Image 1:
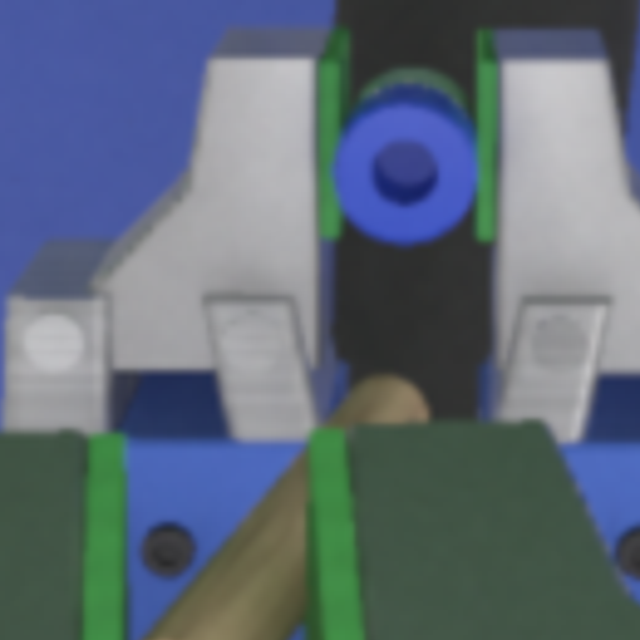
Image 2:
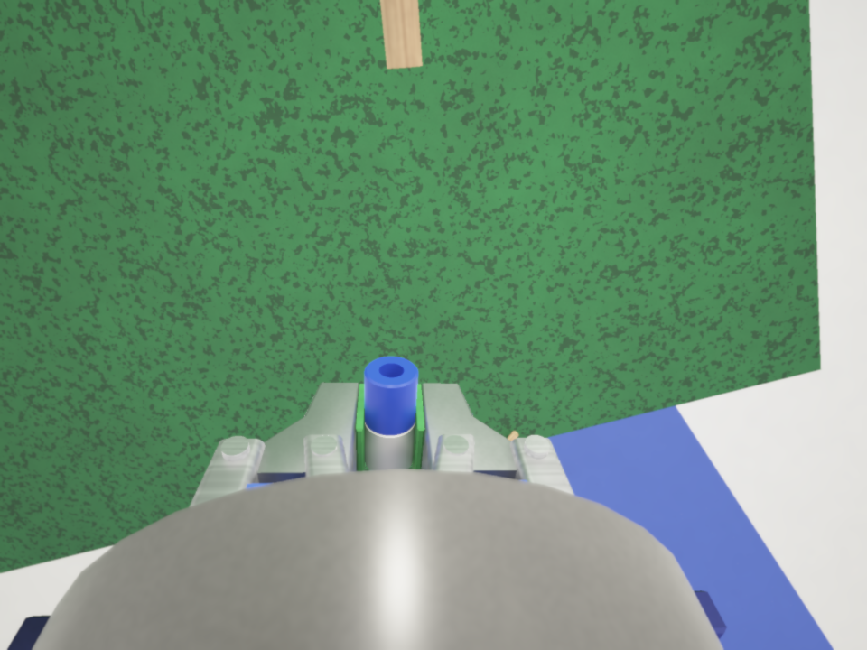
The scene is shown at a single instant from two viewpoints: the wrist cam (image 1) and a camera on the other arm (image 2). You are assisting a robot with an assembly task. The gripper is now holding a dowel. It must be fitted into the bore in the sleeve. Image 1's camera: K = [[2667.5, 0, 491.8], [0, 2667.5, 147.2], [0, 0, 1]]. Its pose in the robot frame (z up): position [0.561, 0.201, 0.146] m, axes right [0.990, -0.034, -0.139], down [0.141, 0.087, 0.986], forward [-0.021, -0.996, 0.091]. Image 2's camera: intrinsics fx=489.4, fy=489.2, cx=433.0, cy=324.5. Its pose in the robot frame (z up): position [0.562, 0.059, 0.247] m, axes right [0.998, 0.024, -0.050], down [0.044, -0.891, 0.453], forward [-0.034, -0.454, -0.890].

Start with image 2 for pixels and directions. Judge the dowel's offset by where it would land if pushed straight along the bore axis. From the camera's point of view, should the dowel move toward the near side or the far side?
Toward the far side.

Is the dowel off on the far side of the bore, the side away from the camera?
No

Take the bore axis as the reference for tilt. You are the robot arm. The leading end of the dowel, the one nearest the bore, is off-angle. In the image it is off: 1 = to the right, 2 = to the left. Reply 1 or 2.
1

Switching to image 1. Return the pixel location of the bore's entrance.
[404, 172]

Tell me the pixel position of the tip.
[385, 419]

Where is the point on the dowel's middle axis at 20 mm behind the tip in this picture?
[313, 514]

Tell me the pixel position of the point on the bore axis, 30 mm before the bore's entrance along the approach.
[391, 241]

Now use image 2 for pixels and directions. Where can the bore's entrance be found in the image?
[391, 370]

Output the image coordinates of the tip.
[404, 67]

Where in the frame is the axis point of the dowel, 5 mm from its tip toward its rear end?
[400, 22]

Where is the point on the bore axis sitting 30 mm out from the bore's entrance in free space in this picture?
[396, 221]

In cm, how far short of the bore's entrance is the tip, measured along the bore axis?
5.3 cm

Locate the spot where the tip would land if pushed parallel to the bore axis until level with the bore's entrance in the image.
[393, 388]

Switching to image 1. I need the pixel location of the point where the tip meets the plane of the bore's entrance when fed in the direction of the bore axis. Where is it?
[409, 250]
